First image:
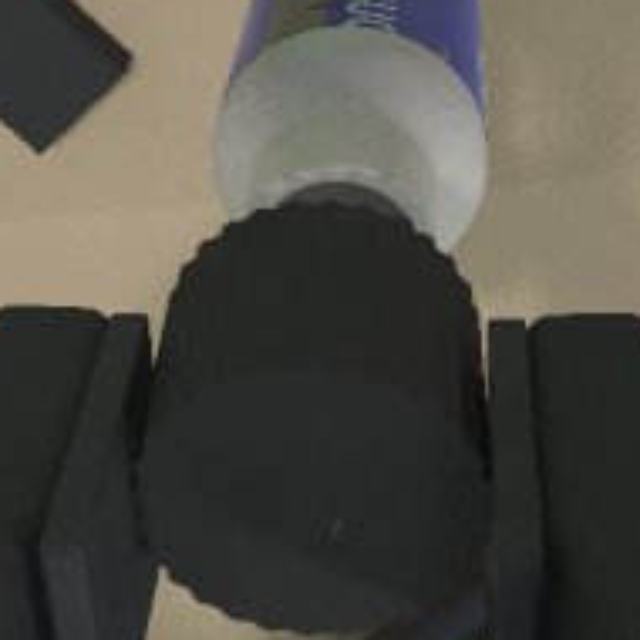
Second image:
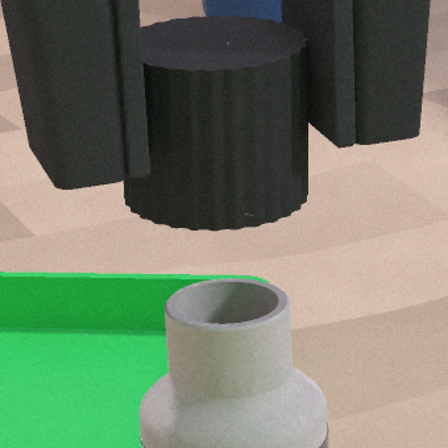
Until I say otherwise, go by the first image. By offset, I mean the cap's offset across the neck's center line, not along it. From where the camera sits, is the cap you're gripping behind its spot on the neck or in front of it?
In front

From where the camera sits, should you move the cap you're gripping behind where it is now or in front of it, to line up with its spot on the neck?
Behind

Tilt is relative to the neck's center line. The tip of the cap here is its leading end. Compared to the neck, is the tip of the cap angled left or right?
Left.

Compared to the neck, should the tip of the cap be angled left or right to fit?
Right.
